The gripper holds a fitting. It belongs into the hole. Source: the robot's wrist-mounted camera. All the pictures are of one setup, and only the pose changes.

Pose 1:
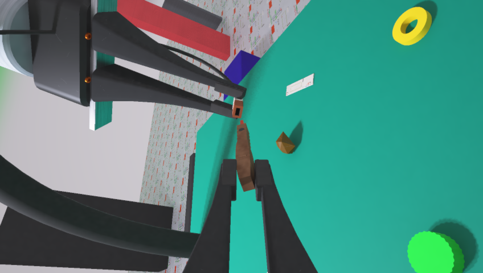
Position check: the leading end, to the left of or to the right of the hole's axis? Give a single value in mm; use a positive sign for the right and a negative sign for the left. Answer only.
3.1
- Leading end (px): [242, 123]
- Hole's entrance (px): [237, 111]
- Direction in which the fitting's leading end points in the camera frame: [-0.02, -0.45, 0.89]

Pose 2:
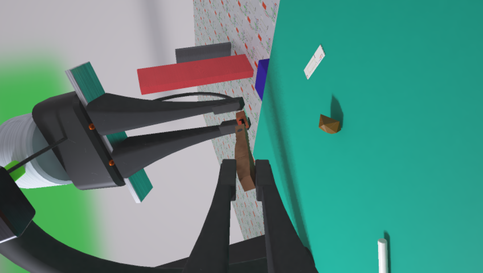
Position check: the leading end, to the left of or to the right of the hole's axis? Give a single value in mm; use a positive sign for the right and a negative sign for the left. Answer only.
-1.1
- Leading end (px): [240, 123]
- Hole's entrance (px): [242, 123]
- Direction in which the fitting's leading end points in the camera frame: [-0.04, -0.44, 0.90]

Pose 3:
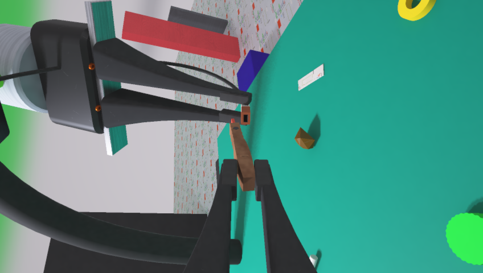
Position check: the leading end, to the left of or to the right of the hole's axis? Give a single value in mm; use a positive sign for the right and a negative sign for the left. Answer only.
-8.7
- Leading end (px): [232, 121]
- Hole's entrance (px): [245, 118]
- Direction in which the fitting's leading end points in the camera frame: [-0.13, -0.47, 0.87]

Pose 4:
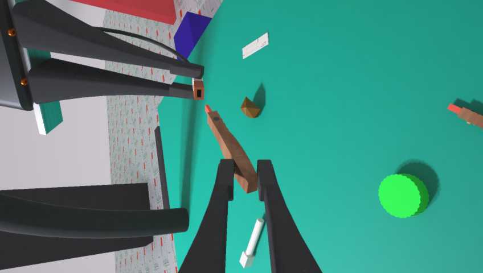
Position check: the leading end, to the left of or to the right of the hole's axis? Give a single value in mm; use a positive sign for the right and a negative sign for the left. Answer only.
2.8
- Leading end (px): [206, 107]
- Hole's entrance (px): [199, 93]
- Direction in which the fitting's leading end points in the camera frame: [-0.40, -0.62, 0.67]

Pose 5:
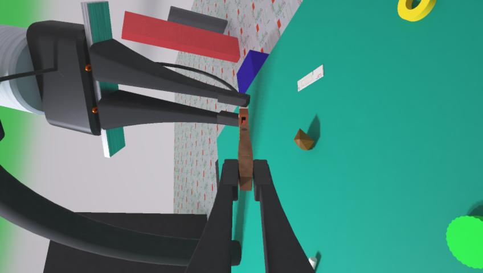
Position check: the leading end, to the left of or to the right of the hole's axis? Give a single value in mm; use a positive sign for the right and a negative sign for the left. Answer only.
0.0
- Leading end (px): [243, 123]
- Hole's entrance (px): [243, 120]
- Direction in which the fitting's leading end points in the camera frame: [0.00, -0.44, 0.90]
